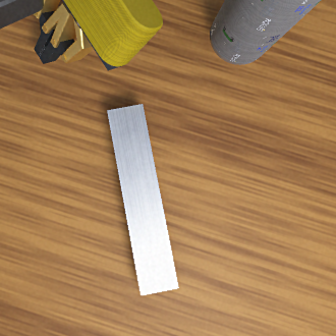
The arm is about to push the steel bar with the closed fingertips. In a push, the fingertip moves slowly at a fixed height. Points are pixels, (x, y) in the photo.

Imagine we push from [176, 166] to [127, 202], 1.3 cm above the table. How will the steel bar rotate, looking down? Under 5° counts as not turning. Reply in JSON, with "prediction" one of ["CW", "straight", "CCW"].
{"prediction": "CCW"}
